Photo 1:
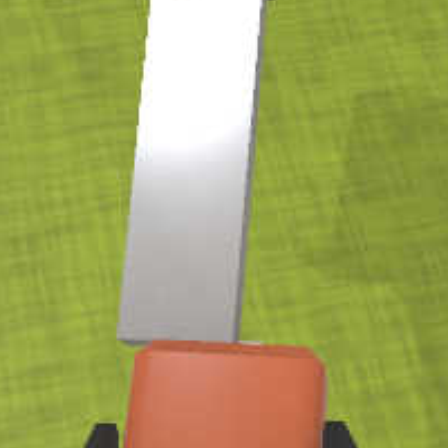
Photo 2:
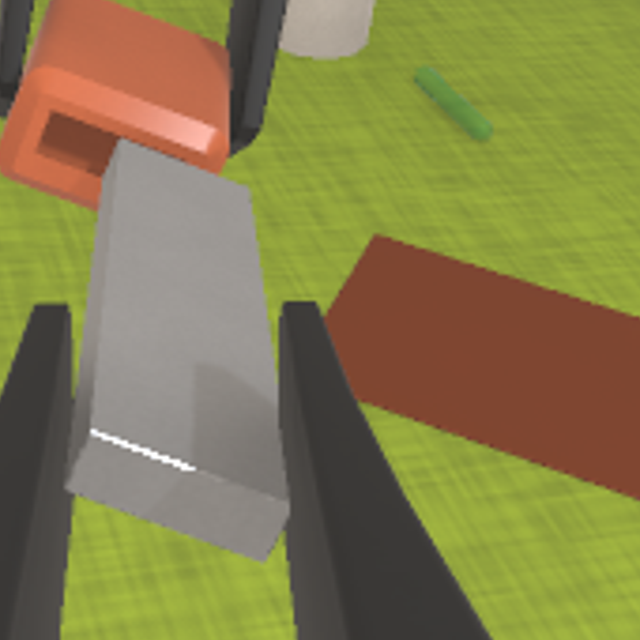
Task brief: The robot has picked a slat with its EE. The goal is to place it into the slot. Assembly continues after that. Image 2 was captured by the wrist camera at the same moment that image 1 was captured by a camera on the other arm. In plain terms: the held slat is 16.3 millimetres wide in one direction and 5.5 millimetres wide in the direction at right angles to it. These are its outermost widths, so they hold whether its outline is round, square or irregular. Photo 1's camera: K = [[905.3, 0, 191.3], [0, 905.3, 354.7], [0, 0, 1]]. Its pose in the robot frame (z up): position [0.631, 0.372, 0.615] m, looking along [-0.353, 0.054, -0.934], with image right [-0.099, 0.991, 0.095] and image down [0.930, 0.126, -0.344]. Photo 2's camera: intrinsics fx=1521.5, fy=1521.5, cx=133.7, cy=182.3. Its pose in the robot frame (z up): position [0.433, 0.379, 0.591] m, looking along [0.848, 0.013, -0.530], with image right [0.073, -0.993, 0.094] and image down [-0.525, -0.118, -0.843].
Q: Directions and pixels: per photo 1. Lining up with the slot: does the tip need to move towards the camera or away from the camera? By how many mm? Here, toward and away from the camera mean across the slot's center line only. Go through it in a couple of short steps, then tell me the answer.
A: Photo 1: tip at [178, 345], slot at [235, 352]
Photo 2: tip at [175, 182], slot at [110, 156]
Let g be the gap along the axis, d the offset away from photo 1's camera, and s the offset to the right in photo 1
s ≈ -8.1 mm
In photo 1 it looks 0.2 mm out along the axis: 0.96 g - 0.28 d - 0.01 s = 0.2
In photo 2 it looks 1.6 mm out along the axis: 0.44 g + 0.9 d = 1.6
Solving: g = 0.6 mm, d = 1.5 mm
Answer: Towards, 1.5 mm
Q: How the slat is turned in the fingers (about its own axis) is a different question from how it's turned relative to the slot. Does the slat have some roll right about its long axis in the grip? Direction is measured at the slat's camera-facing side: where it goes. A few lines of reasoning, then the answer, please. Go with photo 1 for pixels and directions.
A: Across its tip, its midline runs from [122, 342] to [235, 348]
Square in the fingers, that would run from [120, 339] to [234, 352]
So it's rolled about 23° left
Answer: No
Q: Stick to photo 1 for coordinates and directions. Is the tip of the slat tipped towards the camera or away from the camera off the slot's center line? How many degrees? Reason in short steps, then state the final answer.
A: Tip at [178, 345]
30 mm back along its center line: [196, 141]
If it were straight, that would be at [200, 154]
The difference has a component of 13.7 px towards the camera
At about 3.36 px/mm, that's 13.7 / 3.36 = 4.1 mm
Its back end leans asin(4.1 / 30) = 8° that way, so its tip points away from the camera
Answer: Away, 8°
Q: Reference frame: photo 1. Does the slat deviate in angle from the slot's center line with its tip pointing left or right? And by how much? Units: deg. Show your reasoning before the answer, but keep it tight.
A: Tip at [178, 345]
30 mm back along its center line: [196, 141]
If it were straight, that would be at [200, 154]
The difference has a component of 3.9 px left
At about 6.8 px/mm, that's 3.9 / 6.8 = 0.6 mm
Its back end leans asin(0.6 / 30) = 1° that way, so its tip points right
Answer: Right, 1°
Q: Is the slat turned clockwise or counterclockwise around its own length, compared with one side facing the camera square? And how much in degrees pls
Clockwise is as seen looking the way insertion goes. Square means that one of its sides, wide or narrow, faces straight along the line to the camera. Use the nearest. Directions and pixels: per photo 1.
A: Clockwise, 13°
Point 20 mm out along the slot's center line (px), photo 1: [248, 220]
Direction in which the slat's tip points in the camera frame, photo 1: [-0.09, 0.99, -0.14]
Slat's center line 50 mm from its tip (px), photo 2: [177, 375]
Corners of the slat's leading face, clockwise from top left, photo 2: [120, 136], [249, 187], [230, 227], [102, 177]
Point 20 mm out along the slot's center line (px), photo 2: [95, 239]
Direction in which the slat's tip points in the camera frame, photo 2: [0.02, -0.33, 0.94]
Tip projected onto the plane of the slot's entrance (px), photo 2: [176, 180]
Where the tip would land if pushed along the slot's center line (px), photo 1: [177, 349]
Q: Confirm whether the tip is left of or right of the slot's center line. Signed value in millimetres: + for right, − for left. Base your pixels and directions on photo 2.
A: 8.0
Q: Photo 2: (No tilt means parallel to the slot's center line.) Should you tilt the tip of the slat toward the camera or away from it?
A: toward
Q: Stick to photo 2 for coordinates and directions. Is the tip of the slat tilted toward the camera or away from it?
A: away
